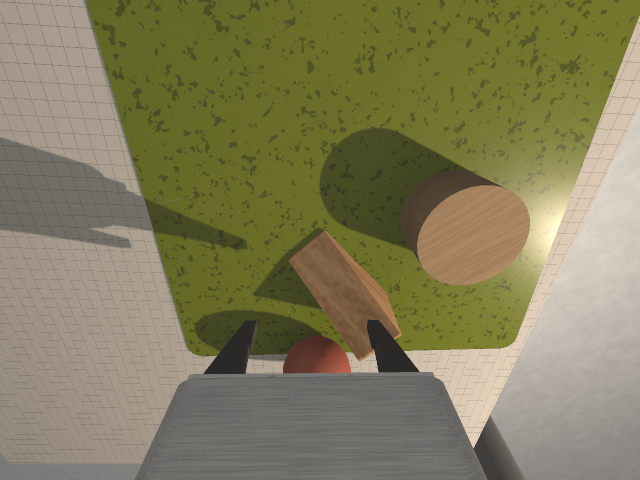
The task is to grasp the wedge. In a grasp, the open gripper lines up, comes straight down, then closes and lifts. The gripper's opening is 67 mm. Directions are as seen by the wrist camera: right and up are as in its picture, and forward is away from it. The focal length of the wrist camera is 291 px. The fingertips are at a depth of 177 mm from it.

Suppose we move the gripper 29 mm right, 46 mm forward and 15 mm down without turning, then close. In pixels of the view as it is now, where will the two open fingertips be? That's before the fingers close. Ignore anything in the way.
[308, 325] and [395, 325]

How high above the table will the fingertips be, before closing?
18 mm

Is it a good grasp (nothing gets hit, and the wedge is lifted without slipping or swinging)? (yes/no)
no
